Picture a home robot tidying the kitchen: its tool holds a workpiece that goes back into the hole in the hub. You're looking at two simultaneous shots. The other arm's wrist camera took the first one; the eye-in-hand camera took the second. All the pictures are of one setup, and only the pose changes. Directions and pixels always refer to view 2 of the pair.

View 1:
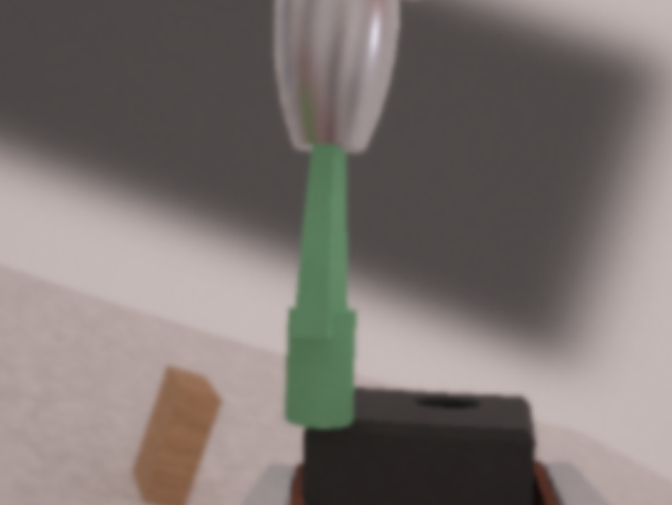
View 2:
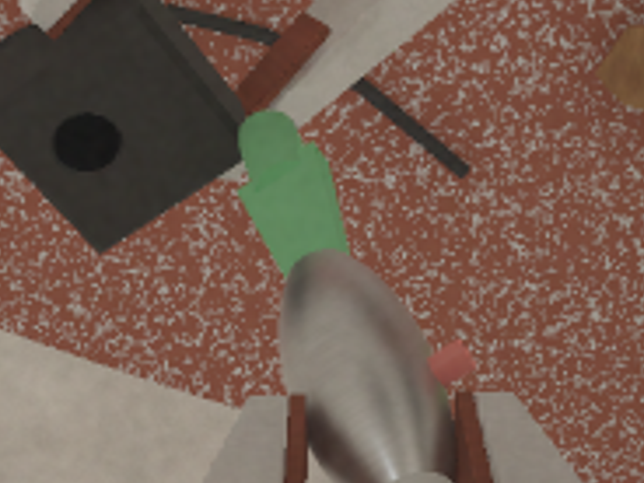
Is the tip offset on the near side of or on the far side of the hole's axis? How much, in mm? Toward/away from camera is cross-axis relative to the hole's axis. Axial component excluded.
far side, 5.2 mm
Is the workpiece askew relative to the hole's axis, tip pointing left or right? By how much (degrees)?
0°
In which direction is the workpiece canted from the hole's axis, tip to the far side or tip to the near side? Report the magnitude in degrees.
0°
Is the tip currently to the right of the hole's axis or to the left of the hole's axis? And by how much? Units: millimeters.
right, 24.4 mm
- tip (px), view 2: (266,134)
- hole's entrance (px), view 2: (87,145)
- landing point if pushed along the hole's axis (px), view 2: (266,134)
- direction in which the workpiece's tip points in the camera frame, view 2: [-0.22, -0.41, 0.89]

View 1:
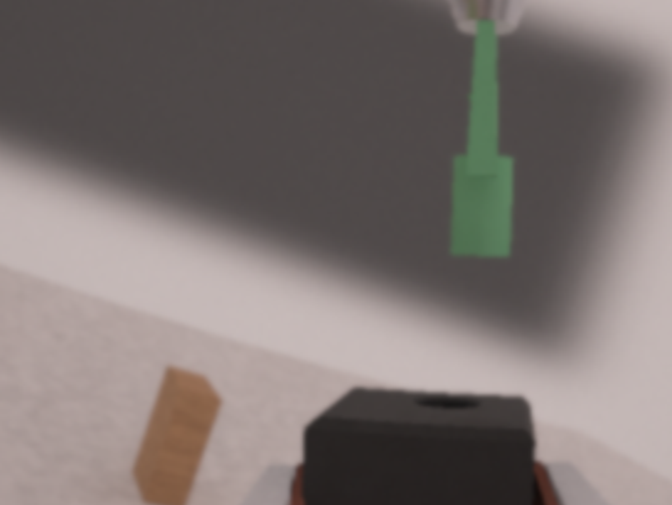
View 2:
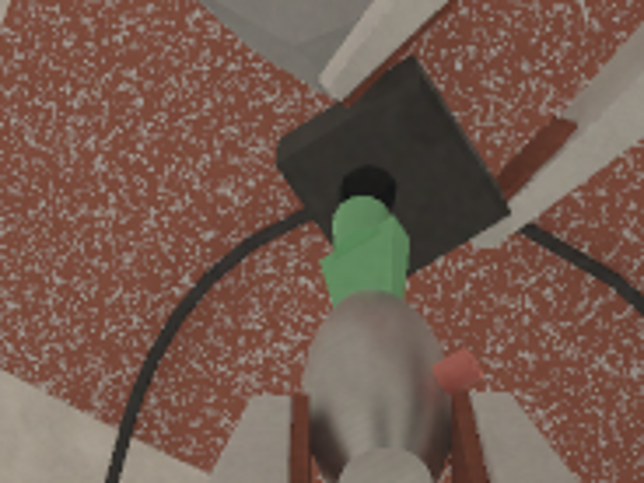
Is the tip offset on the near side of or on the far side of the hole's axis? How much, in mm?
near side, 3.5 mm
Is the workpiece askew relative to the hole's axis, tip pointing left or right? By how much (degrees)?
0°
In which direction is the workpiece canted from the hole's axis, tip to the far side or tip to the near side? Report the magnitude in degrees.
0°
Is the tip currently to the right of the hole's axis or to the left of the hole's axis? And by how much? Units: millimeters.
left, 1.4 mm
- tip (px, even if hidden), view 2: (362,222)
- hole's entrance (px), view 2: (368,194)
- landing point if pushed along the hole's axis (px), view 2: (357,175)
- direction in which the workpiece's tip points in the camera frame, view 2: [0.02, -0.18, 0.98]
